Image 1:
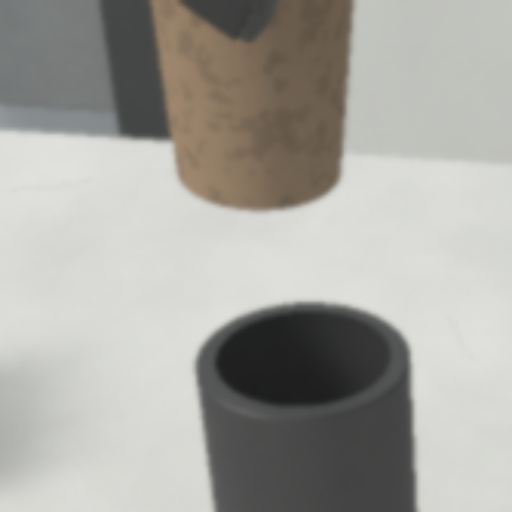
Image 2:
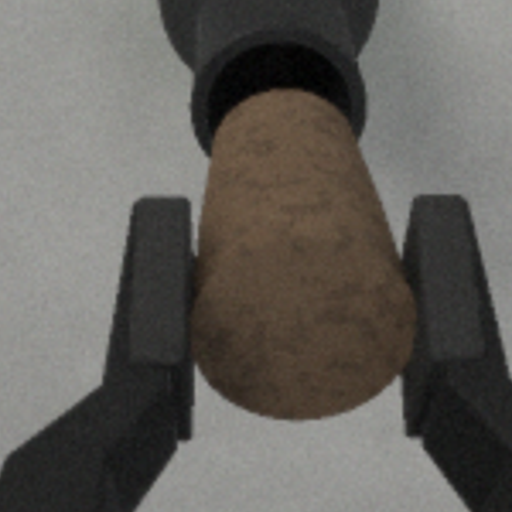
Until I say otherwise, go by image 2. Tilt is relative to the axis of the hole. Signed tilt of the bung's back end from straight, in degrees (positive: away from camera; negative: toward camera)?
+3°
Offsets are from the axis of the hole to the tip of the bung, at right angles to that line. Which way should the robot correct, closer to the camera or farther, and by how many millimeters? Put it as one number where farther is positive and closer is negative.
+4 mm
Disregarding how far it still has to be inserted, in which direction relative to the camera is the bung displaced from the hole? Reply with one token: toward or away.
toward
